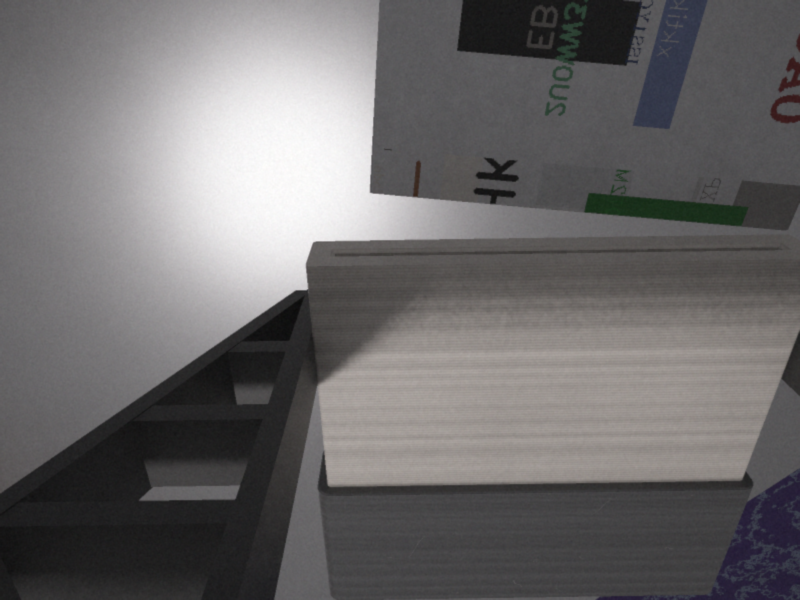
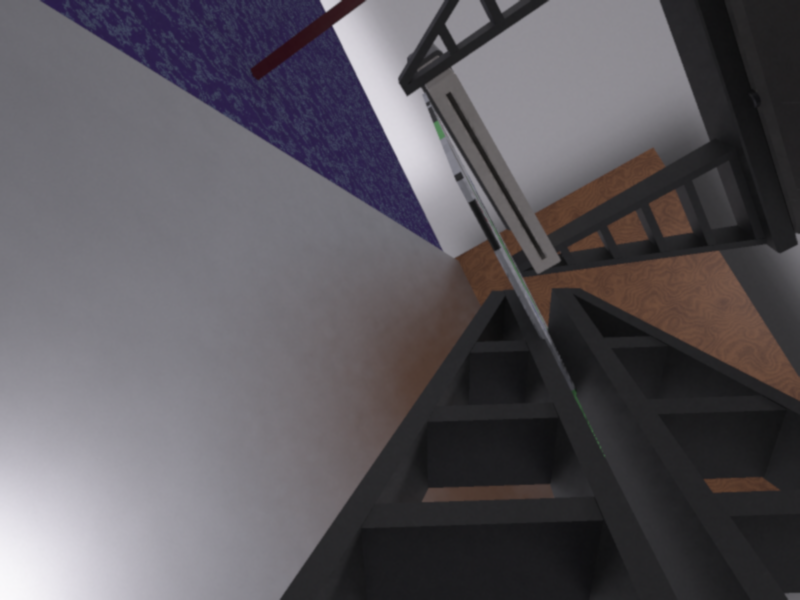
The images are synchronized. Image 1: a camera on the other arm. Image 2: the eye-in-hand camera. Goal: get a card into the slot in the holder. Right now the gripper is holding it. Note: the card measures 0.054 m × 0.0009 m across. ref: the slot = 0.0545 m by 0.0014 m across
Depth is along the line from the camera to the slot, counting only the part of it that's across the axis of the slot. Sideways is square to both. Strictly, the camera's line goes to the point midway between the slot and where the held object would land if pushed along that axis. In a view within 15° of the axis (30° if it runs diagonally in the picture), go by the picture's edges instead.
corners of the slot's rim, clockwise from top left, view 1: (342, 250), (772, 244), (778, 248), (341, 255)
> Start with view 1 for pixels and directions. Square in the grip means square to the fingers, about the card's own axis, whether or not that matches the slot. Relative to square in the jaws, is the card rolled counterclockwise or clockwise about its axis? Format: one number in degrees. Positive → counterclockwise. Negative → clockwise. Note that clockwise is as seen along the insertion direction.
28
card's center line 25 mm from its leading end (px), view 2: (487, 217)
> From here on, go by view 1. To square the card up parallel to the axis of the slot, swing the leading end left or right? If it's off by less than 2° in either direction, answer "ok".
right
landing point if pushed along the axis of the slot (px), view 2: (472, 185)
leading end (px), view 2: (473, 188)
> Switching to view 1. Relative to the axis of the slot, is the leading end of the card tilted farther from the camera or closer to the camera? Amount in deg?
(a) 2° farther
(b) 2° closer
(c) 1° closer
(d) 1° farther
b
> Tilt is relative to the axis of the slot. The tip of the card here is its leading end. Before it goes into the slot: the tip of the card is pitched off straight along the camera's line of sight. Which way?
Toward the lens
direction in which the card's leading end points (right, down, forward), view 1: [-0.08, 0.88, 0.48]
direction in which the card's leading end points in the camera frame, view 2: [-0.01, -0.43, 0.90]
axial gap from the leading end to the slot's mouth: 2.5 mm
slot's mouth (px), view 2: (500, 183)
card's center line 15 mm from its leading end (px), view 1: (606, 89)
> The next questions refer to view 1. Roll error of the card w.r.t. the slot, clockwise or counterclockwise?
clockwise
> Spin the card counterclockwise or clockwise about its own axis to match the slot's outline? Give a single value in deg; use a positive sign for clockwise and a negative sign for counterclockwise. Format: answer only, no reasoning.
-3
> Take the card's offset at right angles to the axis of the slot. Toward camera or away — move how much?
7.4 mm toward the camera.
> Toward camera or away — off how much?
7.4 mm away from the camera.
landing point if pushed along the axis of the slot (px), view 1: (574, 229)
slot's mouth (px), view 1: (558, 249)
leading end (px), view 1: (577, 211)
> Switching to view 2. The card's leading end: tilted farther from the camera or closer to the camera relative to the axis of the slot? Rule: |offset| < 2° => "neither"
farther
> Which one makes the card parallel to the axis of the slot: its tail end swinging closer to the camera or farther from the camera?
farther
